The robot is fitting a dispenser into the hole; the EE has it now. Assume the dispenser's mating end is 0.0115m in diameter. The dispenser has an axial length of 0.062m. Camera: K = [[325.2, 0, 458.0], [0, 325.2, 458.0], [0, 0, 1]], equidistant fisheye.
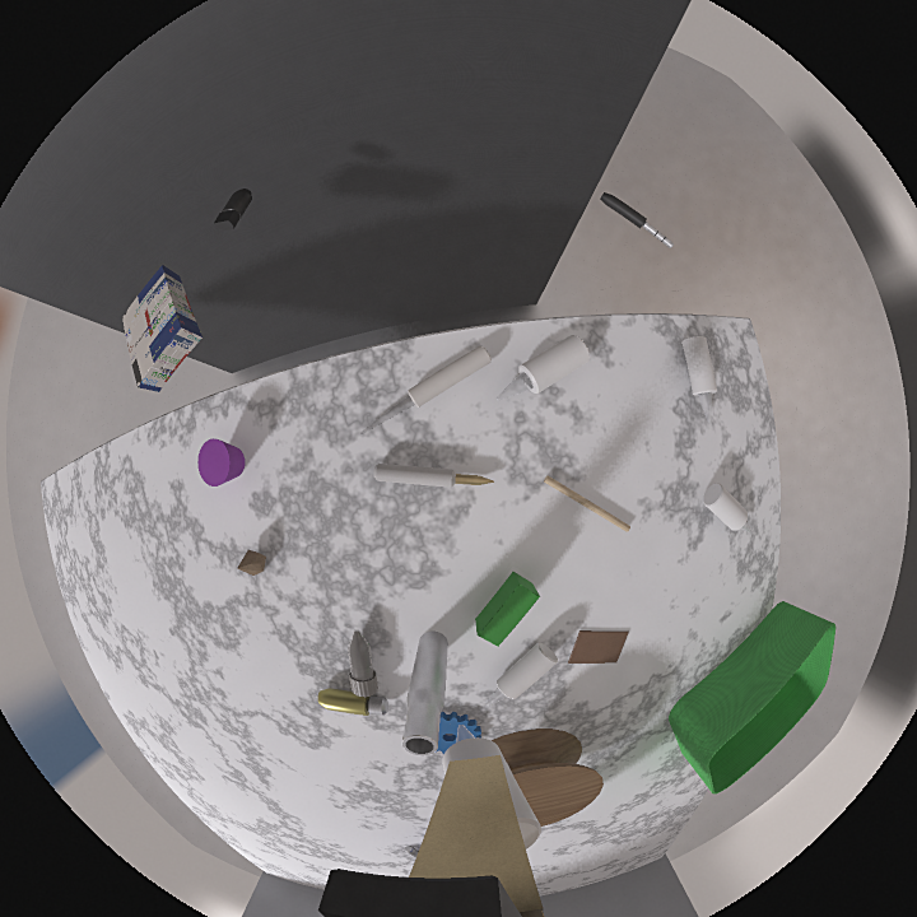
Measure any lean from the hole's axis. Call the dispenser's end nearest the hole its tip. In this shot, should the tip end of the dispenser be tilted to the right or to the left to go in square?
It should be tilted to the right.

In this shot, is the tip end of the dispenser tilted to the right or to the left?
It's tilted to the left.

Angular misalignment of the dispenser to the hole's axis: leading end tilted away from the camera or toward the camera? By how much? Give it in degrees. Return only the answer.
Away, 14.2°

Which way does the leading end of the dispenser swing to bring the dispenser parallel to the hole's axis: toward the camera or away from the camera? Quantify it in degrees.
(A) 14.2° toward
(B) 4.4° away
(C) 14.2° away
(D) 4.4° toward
A

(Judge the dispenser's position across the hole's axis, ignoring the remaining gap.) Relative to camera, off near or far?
Near
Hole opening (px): (419, 746)
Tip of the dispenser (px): (461, 726)
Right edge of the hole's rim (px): (433, 747)
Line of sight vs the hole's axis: 51.2°
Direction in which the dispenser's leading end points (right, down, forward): [-0.15, 0.23, 0.96]
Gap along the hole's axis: 3.7 mm
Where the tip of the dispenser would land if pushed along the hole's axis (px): (461, 720)
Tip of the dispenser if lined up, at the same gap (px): (418, 752)
